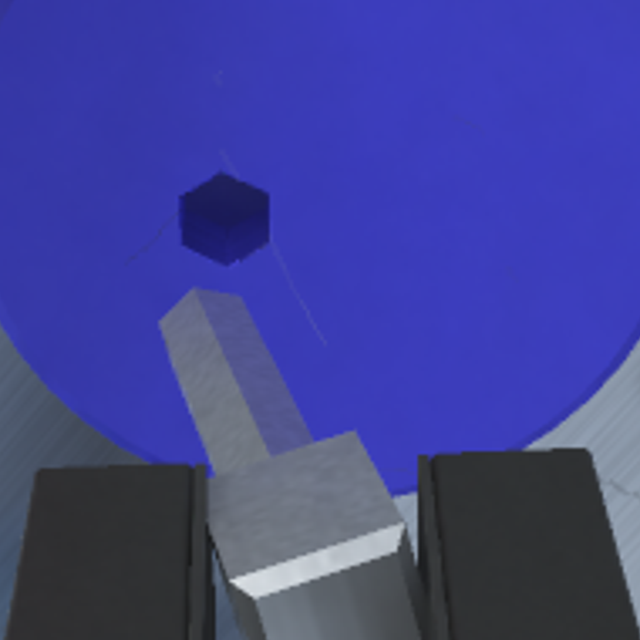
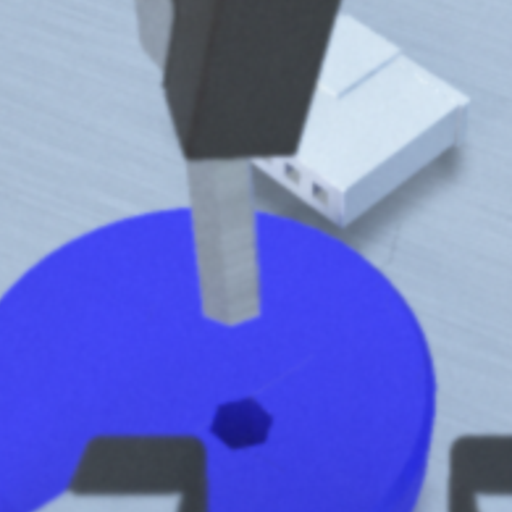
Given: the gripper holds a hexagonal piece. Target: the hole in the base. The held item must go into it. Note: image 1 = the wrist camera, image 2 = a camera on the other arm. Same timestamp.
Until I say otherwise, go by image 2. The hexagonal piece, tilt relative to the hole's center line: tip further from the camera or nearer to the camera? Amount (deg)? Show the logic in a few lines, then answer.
If it were straight, the hexagonal piece would be seen about 39° from end-on
It's seen about 49° from end-on
Its rear end leans 49 - 39 = 10° further from the camera, so its tip points nearer to the camera
Final answer: 10° nearer
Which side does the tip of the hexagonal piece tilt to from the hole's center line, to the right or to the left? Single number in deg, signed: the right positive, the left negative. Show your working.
Tip at (232, 304)
10 mm back along its center line: (225, 235)
If it were straight, that would be at (230, 246)
The difference has a component of 4.4 px to the left
At about 9.29 px/mm, that's 4.4 / 9.29 = 0.5 mm
Its rear end leans asin(0.5 / 10) = 3° that way, so its tip points to the right
Final answer: +3
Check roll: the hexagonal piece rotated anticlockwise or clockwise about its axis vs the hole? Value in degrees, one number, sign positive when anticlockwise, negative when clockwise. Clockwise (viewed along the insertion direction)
+12
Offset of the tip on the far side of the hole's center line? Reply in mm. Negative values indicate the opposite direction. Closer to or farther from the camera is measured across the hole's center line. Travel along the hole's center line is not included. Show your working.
Image 2: tip at (232, 304), hole at (241, 423)
Image 1: tip at (206, 331), hole at (224, 220)
Let g be the gap along the axis, d the offset away from image 2's camera, and s the offset to the right in image 2
s ≈ -0.6 mm
In image 2 it looks 13.3 mm out along the axis: 0.56 g + 0.83 d = 13.3
In image 1 it looks -1.0 mm across the axis (right is positive): 0.99 d - 0.12 s = -1.0
Solving: g = 25.4 mm, d = -1.1 mm
Final answer: -1.1
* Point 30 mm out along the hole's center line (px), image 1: (217, 365)
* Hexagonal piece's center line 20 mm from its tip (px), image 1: (257, 444)
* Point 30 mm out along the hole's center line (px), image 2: (236, 271)
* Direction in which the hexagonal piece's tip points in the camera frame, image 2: [0.03, 0.75, 0.66]
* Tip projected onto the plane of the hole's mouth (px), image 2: (237, 429)
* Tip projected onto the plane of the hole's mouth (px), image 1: (213, 212)
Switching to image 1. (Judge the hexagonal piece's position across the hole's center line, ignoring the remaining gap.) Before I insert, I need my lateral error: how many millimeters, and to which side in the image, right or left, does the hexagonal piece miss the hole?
1.0 mm, left
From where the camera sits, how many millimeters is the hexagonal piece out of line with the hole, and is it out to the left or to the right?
1.0 mm, to the left
